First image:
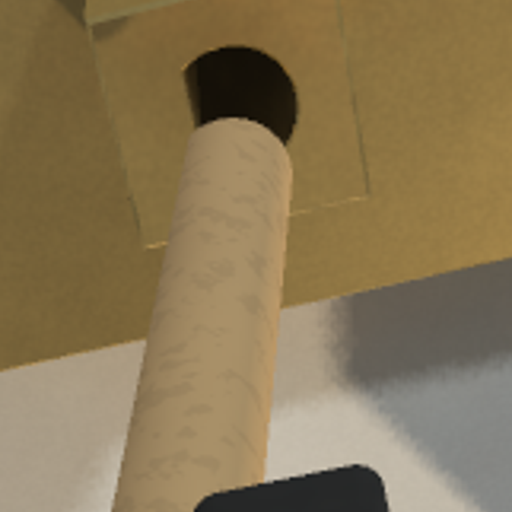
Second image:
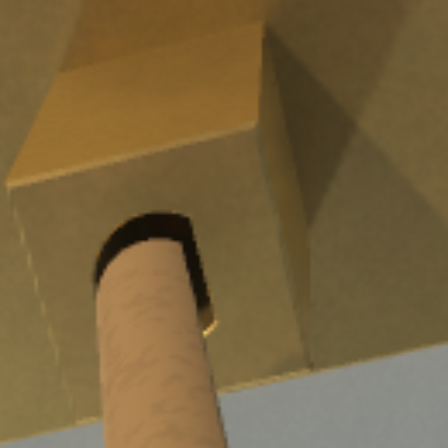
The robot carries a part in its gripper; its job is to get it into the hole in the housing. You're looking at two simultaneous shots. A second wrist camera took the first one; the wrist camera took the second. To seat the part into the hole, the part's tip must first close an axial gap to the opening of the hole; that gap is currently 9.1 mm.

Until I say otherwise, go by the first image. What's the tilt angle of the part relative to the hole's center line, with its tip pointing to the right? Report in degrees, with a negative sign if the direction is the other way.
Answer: 6

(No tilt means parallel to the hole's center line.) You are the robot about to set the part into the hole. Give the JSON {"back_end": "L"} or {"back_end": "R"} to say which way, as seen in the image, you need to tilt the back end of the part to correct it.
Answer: {"back_end": "R"}

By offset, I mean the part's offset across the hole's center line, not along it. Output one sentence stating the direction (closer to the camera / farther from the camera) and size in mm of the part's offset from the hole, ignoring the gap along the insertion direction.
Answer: The part is 1.3 mm farther from the camera.

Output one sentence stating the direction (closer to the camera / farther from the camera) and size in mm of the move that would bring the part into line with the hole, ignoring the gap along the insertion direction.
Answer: Move it 1.3 mm closer to the camera.

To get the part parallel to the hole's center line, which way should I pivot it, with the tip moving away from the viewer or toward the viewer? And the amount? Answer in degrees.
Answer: 1° away
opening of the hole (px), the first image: (232, 112)
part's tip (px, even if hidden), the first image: (233, 173)
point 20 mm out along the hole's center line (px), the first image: (243, 214)
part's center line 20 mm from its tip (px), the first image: (214, 294)
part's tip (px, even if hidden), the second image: (158, 300)
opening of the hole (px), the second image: (162, 280)
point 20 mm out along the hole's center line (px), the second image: (145, 369)
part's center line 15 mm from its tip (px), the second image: (168, 365)
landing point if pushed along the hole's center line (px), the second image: (165, 263)
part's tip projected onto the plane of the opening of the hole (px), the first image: (228, 128)

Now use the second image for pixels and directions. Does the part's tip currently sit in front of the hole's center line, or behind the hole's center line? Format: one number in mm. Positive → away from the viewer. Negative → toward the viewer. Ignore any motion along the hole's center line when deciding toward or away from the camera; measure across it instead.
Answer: -1.4

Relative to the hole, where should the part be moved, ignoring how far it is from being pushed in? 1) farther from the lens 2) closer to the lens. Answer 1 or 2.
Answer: 1

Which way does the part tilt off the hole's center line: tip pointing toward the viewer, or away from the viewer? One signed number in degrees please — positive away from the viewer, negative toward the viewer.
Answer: 3

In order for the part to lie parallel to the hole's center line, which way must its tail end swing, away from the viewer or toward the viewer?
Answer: away
